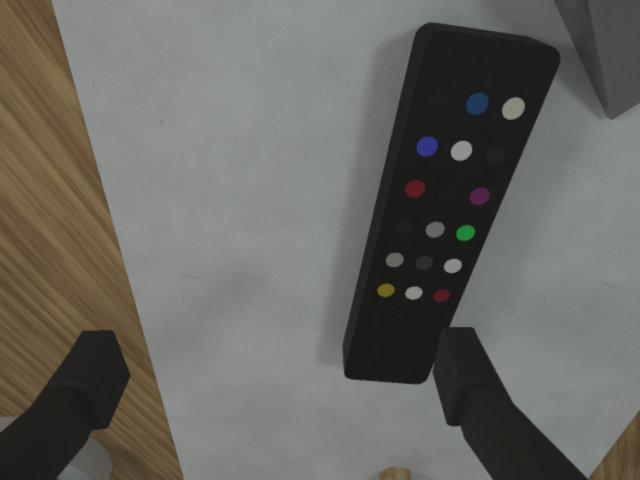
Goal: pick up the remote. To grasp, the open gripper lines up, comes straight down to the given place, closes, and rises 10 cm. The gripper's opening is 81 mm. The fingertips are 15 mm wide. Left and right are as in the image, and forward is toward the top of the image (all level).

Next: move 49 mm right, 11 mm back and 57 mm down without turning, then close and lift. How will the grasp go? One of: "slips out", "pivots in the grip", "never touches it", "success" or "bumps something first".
never touches it

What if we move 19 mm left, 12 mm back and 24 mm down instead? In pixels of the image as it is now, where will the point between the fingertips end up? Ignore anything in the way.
(227, 319)

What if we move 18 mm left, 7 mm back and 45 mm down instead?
(240, 267)

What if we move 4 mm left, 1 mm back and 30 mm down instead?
(275, 279)

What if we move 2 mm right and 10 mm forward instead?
(285, 325)

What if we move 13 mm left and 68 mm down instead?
(257, 216)

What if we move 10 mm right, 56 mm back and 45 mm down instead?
(319, 359)

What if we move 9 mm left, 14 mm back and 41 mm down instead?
(265, 290)

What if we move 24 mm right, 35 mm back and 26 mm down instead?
(356, 361)
